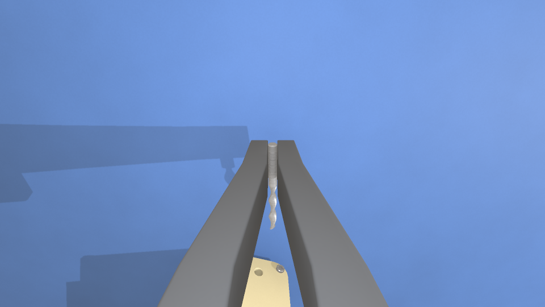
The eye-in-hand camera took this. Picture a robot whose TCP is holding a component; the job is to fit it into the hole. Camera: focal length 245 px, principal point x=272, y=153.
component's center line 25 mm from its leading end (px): x=272, y=193
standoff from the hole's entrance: 39.7 mm
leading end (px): x=272, y=227
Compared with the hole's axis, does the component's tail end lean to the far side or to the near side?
near side
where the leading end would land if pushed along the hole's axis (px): x=254, y=273
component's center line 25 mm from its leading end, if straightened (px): x=286, y=192
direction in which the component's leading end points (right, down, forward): [0.00, 0.88, 0.48]
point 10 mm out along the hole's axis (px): x=262, y=261
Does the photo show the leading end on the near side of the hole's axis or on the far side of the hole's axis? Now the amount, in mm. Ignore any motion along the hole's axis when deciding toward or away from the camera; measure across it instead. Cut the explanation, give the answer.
2.7 mm to the near side
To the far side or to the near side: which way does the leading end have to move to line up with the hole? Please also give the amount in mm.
2.7 mm to the far side
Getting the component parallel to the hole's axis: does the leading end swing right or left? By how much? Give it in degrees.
15 degrees left
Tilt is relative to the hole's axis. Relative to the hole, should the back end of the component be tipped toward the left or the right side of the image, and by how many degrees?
Toward the right side, 15 degrees
